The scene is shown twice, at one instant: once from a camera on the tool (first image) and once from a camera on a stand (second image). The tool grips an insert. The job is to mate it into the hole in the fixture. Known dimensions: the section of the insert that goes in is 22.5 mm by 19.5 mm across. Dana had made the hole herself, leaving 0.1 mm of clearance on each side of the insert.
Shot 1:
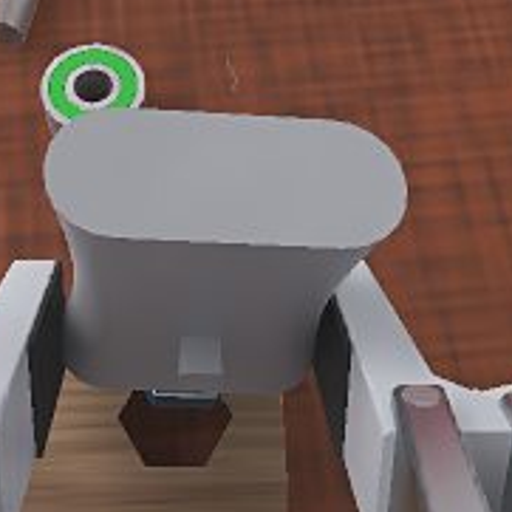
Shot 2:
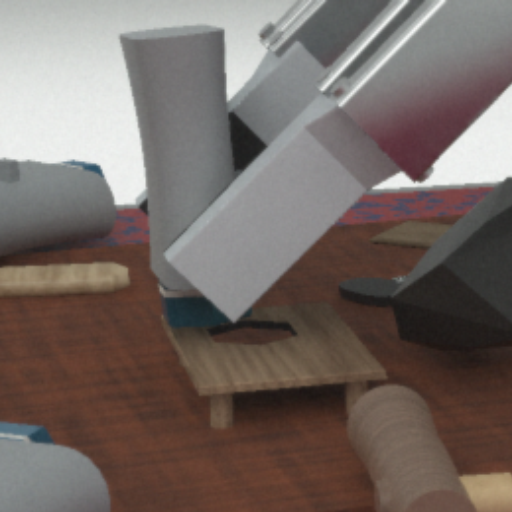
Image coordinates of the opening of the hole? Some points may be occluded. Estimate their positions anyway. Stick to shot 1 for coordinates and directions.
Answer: x=175, y=416
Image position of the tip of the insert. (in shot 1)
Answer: x=182, y=362
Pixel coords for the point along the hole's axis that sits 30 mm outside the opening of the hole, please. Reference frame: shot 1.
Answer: x=172, y=370
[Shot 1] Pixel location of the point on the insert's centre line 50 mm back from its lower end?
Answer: x=213, y=235
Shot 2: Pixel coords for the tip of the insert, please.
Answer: x=208, y=318
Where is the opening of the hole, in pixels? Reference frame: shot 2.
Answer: x=252, y=332
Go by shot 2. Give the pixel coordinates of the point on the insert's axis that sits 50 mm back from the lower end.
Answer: x=179, y=101
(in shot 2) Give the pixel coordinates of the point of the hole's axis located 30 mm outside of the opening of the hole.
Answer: x=246, y=205
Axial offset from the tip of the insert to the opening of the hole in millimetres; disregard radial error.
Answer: 4 mm
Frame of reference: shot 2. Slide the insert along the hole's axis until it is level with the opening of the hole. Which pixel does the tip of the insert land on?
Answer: x=208, y=333
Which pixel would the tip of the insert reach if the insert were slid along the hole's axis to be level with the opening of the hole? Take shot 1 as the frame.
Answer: x=182, y=367
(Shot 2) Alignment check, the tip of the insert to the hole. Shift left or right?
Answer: Right
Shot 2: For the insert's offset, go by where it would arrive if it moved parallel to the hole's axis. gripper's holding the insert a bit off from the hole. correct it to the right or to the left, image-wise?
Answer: to the right
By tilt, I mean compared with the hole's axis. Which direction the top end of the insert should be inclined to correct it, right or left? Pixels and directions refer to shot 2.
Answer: It should be inclined to the right.
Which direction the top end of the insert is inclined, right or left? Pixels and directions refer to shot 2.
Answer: It is inclined to the left.
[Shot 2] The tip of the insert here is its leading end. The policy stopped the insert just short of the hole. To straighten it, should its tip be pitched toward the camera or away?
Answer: Its tip should be pitched away from the camera.
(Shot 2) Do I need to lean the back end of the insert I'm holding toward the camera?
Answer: Yes.
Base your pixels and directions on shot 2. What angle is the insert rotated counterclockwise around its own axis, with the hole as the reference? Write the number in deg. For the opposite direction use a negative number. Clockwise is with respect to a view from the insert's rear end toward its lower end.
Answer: -0.7
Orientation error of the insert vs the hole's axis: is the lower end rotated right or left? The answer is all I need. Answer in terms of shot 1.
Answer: Left
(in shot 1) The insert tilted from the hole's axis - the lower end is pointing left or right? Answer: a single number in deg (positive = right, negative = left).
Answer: -5.7
